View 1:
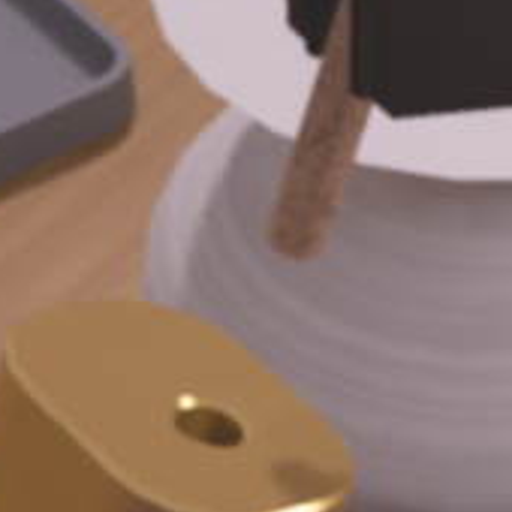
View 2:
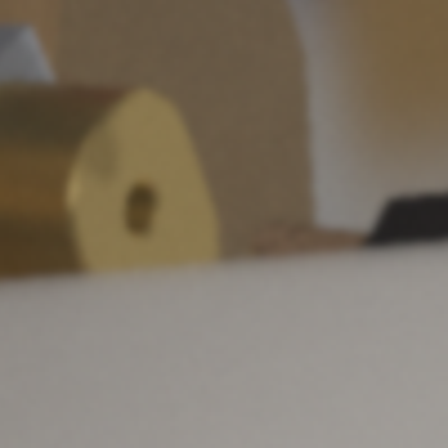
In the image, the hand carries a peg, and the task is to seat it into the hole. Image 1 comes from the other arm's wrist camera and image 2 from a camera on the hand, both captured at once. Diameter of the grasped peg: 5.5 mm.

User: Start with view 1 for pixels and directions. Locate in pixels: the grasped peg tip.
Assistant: (292, 249)
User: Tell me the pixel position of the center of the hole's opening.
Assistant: (210, 421)
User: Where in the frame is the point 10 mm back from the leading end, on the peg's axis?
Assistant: (323, 153)
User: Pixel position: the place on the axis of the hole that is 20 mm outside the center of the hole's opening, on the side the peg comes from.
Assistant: (269, 239)
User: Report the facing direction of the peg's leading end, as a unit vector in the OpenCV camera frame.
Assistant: [-0.32, 0.83, 0.45]
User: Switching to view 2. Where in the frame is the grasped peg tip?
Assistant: (259, 242)
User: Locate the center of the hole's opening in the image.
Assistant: (143, 209)
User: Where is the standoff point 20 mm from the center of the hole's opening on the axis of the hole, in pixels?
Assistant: (282, 225)
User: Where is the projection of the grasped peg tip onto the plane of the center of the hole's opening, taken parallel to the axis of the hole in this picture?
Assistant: (130, 226)
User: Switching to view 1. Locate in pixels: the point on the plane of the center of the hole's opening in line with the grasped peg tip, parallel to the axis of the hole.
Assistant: (236, 415)
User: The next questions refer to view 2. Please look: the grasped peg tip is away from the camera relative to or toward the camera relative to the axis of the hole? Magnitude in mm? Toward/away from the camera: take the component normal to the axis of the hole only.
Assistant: 2 mm toward
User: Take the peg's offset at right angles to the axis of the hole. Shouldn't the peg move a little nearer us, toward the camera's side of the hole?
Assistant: No
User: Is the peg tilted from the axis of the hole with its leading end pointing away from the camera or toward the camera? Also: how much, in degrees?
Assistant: 0°
